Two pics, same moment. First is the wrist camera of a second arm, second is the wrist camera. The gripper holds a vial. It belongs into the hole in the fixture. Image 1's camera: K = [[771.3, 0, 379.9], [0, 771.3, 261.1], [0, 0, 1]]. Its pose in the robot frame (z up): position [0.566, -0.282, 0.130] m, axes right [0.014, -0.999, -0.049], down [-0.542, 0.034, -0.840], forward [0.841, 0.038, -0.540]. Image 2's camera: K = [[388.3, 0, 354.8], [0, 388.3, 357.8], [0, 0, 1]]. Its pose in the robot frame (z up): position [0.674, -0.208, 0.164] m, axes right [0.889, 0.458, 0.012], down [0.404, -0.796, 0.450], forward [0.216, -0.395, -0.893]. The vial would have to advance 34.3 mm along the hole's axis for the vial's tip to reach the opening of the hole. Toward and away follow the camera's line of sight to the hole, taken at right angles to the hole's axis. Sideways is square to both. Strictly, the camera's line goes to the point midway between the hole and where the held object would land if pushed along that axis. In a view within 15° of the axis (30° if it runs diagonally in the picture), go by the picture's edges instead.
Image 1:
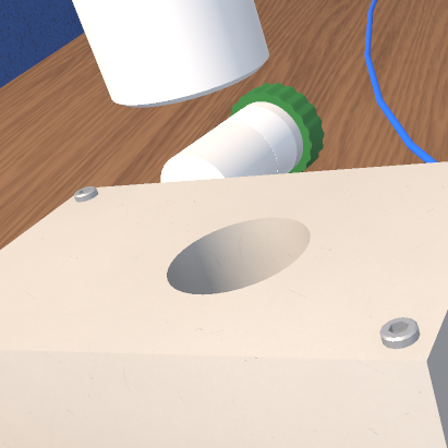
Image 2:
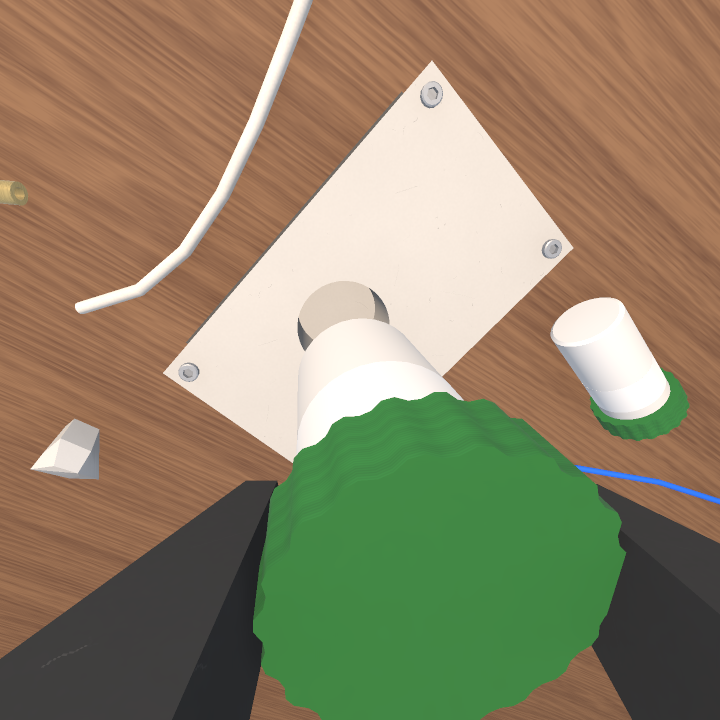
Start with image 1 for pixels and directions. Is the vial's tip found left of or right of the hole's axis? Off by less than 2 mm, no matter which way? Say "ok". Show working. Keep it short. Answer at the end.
Tip at [193, 80], hole at [238, 253]
Gap along the axis ≈ 34.3 mm
Pushed straight in, it lands at [251, 248]
Its miss has a component of 13.2 px right
Scale that way ≈ 5.18 px/mm
Offset = 13.2 / 5.18 = 2.5 mm
Answer: Right
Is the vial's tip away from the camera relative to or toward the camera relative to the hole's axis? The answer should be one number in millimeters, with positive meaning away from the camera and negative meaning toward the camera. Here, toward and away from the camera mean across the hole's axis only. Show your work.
Image 1: tip at [193, 80], hole at [238, 253]
Image 2: tip at [359, 376], hole at [344, 327]
Let g be the gap along the axis, d the offset away from image 1's camera, and s the offset to the right in image 1
s ≈ 2.5 mm
In image 1 it looks 31.1 mm out along the axis: 0.9 g + 0.43 d = 31.1
In image 2 it looks -1.1 mm across the axis (right is positive): 0.87 d - 0.49 s = -1.1
Solving: g = 34.5 mm, d = 0.1 mm
Answer: 0.1
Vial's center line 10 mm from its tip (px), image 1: [173, 22]
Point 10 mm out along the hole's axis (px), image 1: [222, 207]
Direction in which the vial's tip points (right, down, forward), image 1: [0.21, 0.85, 0.48]
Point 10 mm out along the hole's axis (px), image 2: [347, 336]
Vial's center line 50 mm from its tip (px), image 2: [424, 548]
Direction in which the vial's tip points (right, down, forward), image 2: [-0.13, -0.33, 0.93]
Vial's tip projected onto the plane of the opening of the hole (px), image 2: [343, 335]
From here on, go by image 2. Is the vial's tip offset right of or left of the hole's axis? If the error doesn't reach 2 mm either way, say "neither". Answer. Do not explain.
neither
